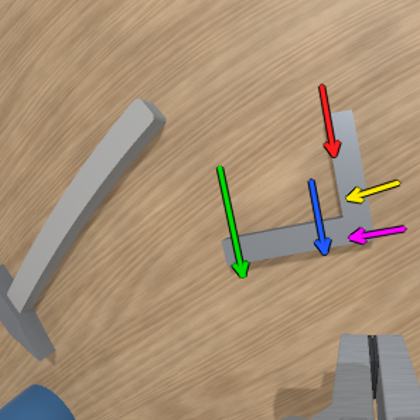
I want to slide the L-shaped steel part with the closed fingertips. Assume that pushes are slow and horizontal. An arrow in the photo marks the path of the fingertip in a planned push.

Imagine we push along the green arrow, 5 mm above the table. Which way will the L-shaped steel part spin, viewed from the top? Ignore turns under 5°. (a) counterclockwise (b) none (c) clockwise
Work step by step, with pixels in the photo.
The push goes from (219, 168) to (242, 275).
In the photo, it goes mostly down.
The center of mass is at (316, 208).
The push's line passes left of the center of mass.
Pushing down, left of the center of mass, turns it counterclockwise.
Answer: a
